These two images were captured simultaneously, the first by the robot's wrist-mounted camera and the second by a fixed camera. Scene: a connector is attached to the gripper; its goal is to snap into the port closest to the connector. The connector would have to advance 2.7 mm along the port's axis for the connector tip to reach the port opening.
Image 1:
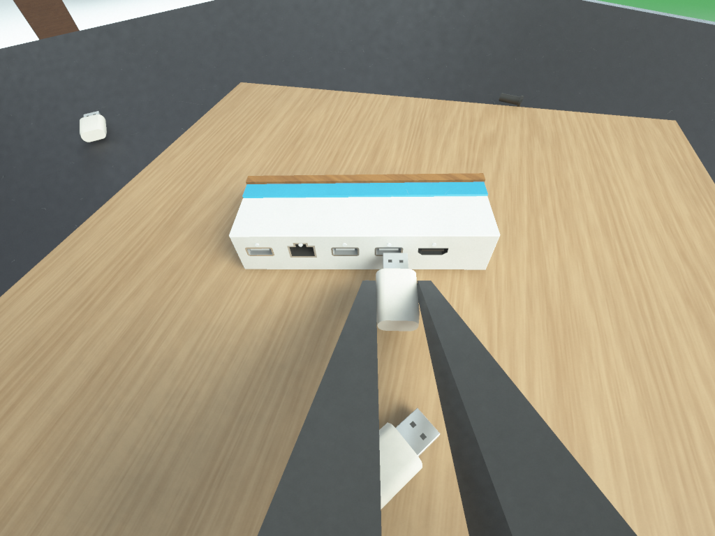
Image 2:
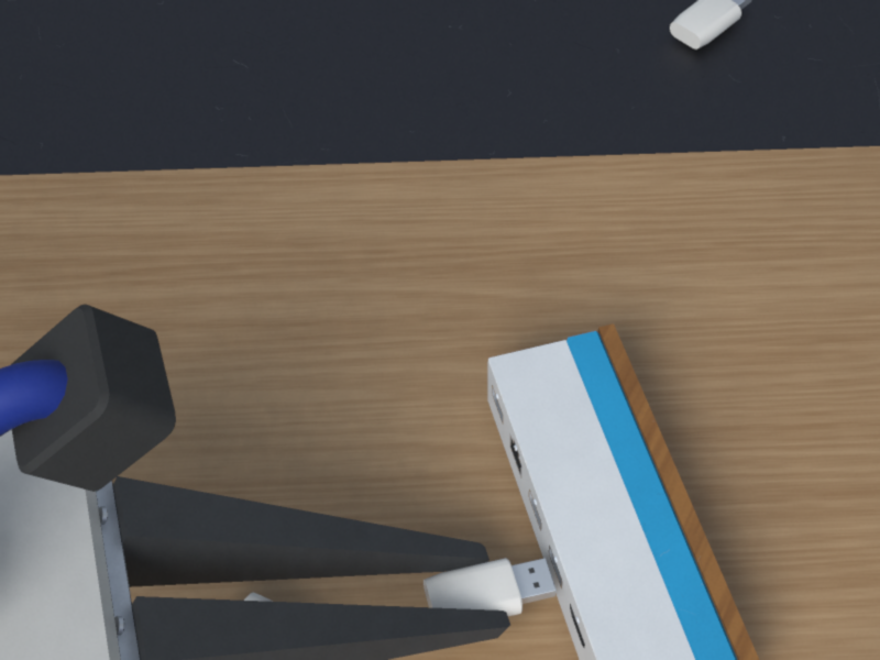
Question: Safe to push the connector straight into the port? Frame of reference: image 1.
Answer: No. Swing the connector's tail end 2° away from the viewer, pivoting on its tip. Move the connector 3.1 mm to the left. Then guide it straight in.
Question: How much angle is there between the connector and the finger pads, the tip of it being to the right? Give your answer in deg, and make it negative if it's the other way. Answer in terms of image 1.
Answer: 1
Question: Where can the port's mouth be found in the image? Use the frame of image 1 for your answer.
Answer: (388, 251)
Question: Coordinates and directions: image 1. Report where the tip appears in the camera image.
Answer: (395, 255)
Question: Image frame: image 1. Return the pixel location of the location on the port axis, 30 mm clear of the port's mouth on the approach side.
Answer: (390, 302)
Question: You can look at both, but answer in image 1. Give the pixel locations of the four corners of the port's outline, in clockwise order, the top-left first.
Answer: (376, 248), (401, 248), (400, 254), (376, 254)
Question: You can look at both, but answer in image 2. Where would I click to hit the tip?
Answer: (550, 577)
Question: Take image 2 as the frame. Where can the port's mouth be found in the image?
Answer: (555, 566)
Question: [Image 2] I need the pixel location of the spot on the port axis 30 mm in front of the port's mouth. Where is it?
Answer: (466, 589)
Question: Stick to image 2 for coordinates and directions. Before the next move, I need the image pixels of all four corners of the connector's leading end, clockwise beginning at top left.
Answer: (545, 557), (556, 590), (555, 596), (544, 564)
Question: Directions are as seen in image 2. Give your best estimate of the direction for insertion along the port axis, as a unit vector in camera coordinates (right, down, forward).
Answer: [0.96, -0.22, 0.14]
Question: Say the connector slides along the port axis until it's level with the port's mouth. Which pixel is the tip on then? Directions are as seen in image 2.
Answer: (558, 575)
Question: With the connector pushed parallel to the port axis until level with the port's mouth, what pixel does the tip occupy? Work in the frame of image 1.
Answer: (394, 251)
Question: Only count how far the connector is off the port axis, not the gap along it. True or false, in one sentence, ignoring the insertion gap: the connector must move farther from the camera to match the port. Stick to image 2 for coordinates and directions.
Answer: True, it must move farther from the camera.
